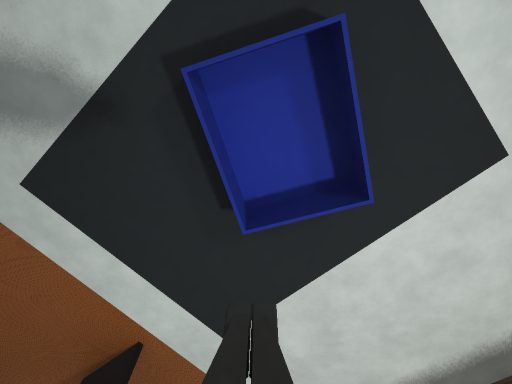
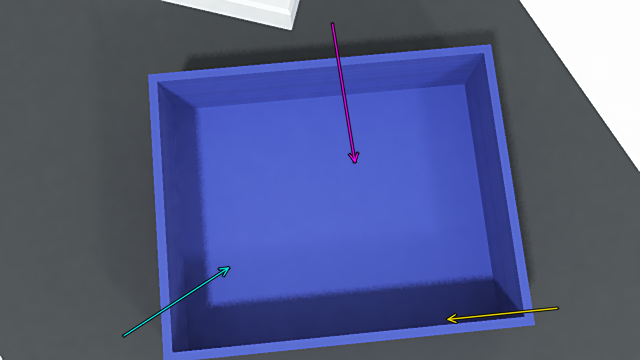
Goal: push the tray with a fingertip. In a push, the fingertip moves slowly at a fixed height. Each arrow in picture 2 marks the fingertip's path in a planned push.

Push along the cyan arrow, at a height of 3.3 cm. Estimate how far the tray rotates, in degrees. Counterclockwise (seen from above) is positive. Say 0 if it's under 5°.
0
